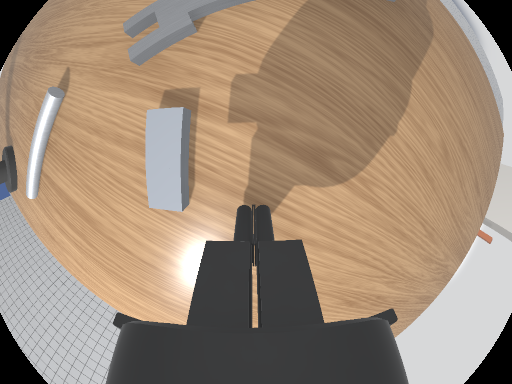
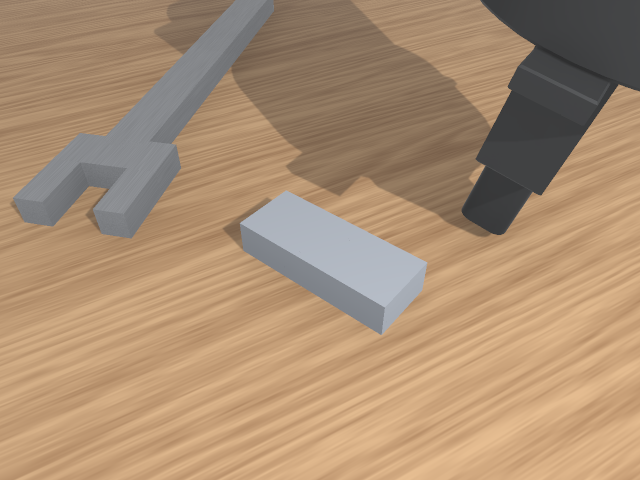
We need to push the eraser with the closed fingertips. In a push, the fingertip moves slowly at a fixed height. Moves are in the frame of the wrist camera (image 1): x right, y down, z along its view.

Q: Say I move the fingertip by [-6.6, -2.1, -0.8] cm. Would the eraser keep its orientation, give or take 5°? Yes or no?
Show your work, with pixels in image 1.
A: The push goes from [253, 216] to [151, 182].
In image 1, it goes mostly left.
The center of mass is at [167, 159].
The push's line passes below the center of mass.
Pushing left, below the center of mass, turns it clockwise.
Answer: No
